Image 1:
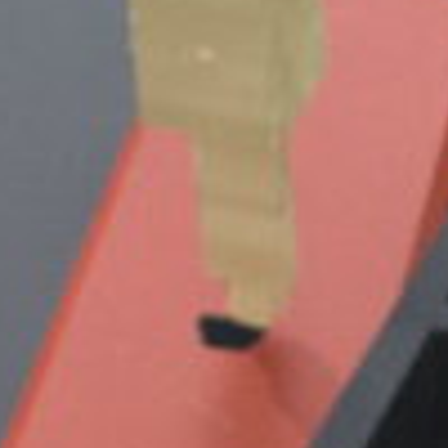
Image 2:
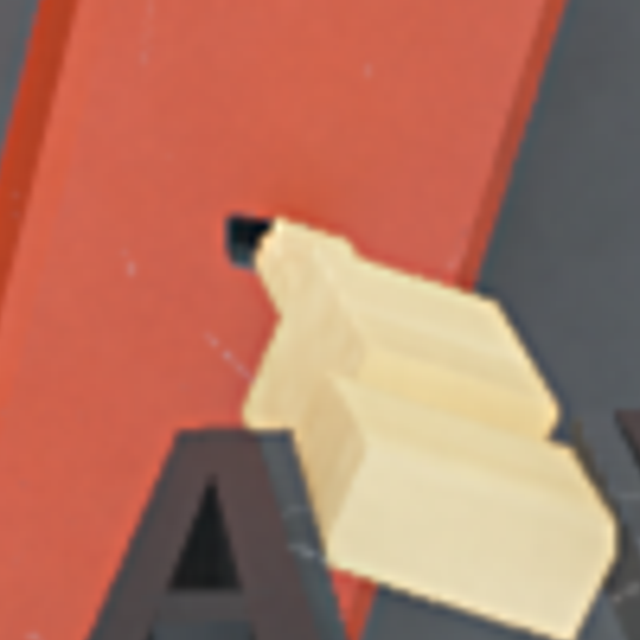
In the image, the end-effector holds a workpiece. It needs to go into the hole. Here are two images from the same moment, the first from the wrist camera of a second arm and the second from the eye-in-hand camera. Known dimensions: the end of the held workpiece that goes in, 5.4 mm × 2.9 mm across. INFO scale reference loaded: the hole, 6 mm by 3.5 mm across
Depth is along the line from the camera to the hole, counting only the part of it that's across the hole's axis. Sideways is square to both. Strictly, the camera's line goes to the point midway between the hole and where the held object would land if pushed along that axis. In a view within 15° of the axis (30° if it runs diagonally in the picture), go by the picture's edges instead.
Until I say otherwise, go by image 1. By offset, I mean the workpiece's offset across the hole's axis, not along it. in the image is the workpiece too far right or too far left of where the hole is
too far right

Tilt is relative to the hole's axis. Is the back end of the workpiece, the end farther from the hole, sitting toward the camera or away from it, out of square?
Away from it
